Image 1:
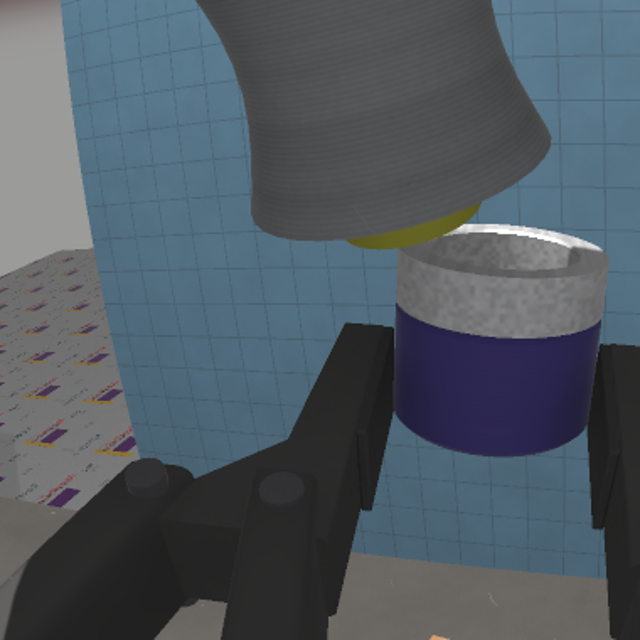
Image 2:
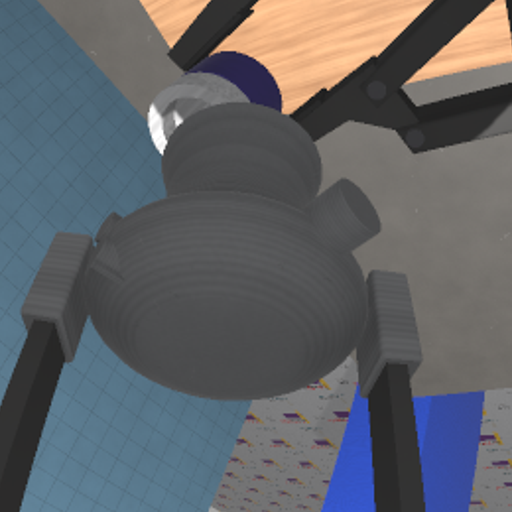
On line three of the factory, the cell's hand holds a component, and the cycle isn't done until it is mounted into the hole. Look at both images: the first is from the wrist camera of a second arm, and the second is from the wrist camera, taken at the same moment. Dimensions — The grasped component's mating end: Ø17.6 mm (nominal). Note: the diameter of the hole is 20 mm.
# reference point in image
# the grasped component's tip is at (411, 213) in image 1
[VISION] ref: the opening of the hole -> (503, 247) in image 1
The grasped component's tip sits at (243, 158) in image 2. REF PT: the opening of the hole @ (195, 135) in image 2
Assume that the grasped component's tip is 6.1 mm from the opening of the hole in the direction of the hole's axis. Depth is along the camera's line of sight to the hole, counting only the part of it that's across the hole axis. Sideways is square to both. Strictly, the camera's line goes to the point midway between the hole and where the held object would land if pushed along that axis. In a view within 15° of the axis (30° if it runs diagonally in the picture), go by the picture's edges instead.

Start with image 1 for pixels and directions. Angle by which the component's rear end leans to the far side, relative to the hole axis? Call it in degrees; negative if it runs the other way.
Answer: -14

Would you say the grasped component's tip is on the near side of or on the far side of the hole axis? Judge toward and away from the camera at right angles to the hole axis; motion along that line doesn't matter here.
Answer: near side

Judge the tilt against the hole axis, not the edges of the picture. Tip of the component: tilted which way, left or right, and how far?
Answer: 15° to the right

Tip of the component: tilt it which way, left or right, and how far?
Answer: 15° to the left
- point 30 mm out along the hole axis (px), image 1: (521, 17)
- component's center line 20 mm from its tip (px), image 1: (367, 51)
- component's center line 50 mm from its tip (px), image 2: (221, 336)
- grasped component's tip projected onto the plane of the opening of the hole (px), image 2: (253, 145)
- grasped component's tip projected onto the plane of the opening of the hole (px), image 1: (409, 263)

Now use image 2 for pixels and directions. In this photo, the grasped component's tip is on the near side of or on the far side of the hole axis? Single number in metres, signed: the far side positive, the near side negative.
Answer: -0.0097
